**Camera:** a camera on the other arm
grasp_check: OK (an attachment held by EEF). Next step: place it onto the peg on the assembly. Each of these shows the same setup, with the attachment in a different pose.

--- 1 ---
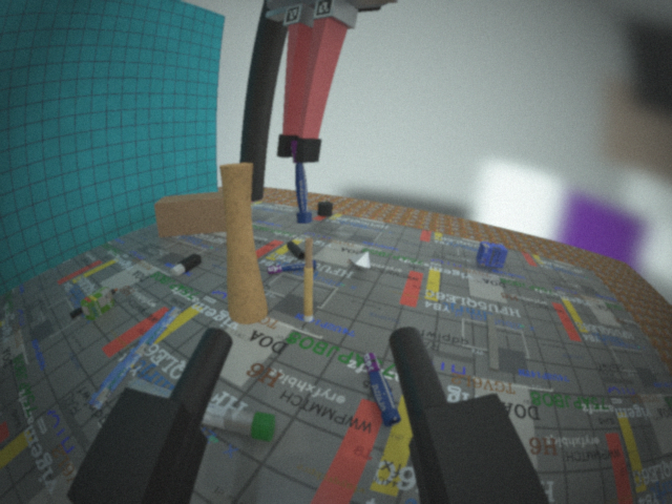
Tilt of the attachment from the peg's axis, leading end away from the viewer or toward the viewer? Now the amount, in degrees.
Toward, 6.2°
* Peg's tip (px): (309, 239)
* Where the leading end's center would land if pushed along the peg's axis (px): (304, 240)
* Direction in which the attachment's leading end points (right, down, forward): [0.06, 0.95, 0.32]

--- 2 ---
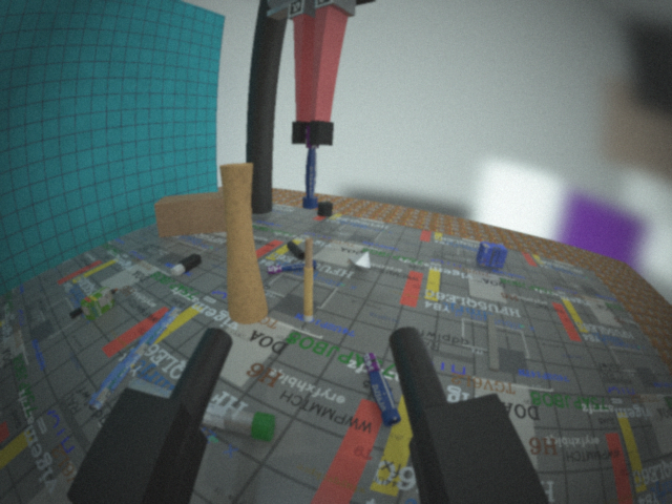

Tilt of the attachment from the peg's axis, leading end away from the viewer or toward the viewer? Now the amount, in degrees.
0.0°
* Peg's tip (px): (309, 239)
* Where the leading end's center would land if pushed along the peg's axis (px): (309, 239)
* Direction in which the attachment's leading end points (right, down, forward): [-0.06, 0.91, 0.41]

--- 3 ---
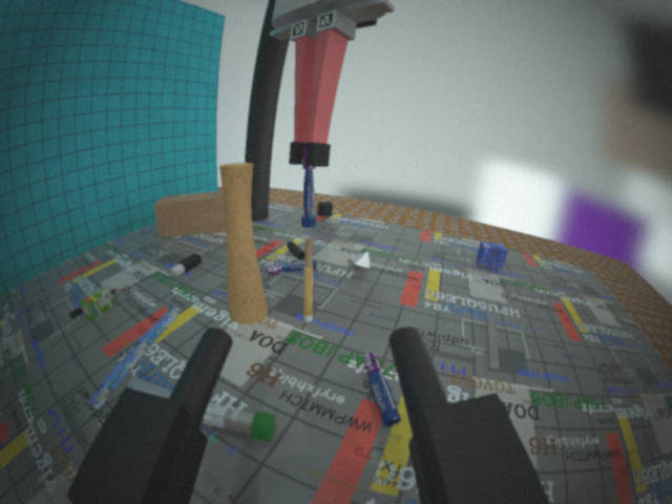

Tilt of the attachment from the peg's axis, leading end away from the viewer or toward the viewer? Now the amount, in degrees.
Toward, 1.4°
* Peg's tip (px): (309, 239)
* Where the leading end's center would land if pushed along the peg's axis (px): (308, 237)
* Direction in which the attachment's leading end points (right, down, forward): [-0.03, 0.92, 0.39]

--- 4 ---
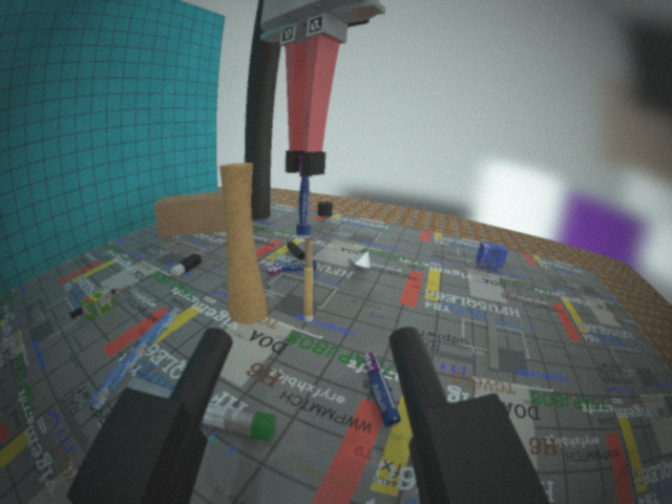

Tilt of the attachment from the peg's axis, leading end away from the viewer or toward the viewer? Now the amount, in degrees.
Toward, 6.5°
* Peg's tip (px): (309, 239)
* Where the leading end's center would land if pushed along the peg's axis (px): (303, 239)
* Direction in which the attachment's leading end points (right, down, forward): [-0.06, 0.95, 0.30]

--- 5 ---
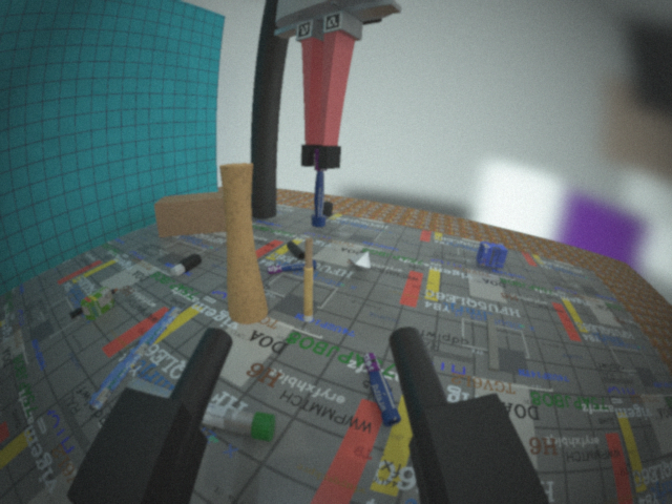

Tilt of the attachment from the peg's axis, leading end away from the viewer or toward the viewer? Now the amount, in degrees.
Away, 1.4°
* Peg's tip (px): (309, 239)
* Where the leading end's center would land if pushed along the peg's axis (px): (317, 235)
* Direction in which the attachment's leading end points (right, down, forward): [-0.06, 0.90, 0.43]

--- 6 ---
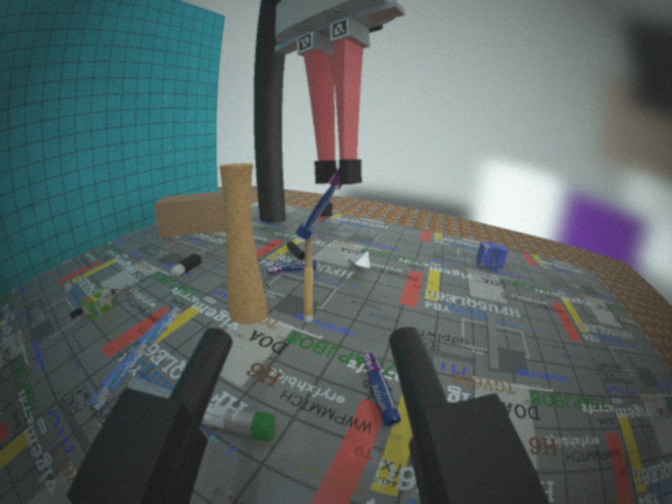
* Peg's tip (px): (309, 239)
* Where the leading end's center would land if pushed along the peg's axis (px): (302, 241)
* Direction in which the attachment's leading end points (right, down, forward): [-0.55, 0.78, 0.30]

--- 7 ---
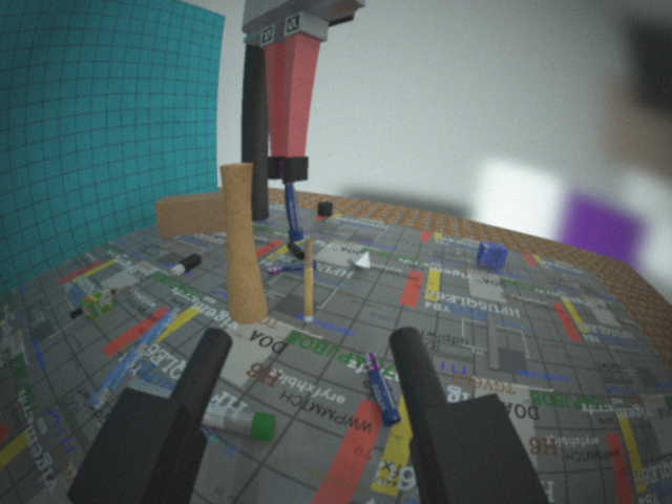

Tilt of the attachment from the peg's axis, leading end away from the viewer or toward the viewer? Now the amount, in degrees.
Away, 2.3°
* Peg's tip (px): (309, 239)
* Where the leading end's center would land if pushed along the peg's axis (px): (296, 240)
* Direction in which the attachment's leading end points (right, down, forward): [0.07, 0.89, 0.46]

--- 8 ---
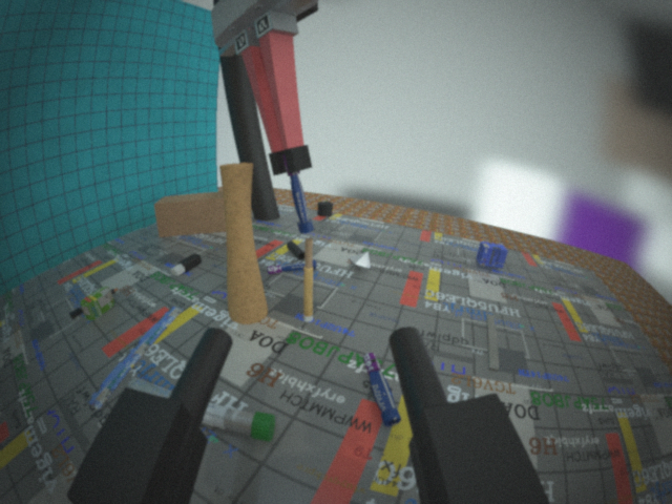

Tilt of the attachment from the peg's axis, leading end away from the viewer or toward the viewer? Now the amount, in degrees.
Toward, 1.9°
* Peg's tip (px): (309, 239)
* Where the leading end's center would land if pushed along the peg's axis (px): (306, 239)
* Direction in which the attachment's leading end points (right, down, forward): [0.18, 0.90, 0.39]
